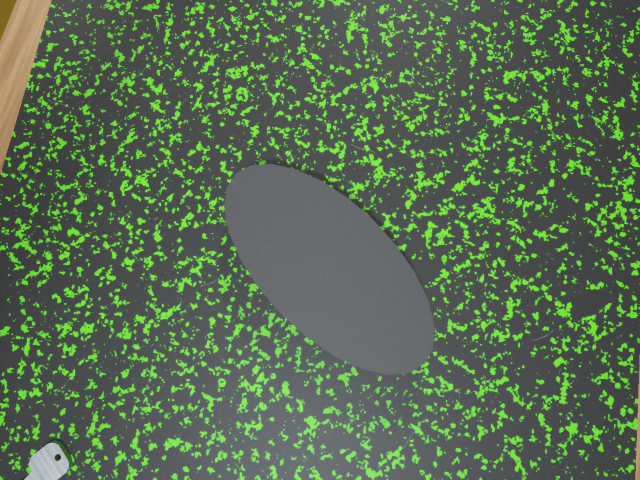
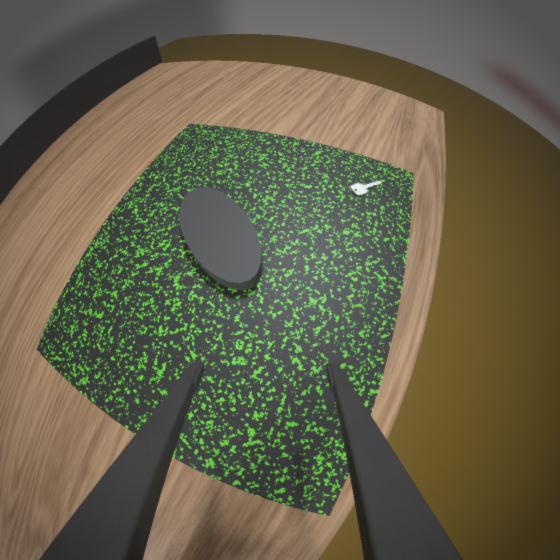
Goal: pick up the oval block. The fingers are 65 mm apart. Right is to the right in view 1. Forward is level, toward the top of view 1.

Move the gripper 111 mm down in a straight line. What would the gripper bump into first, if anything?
Nothing
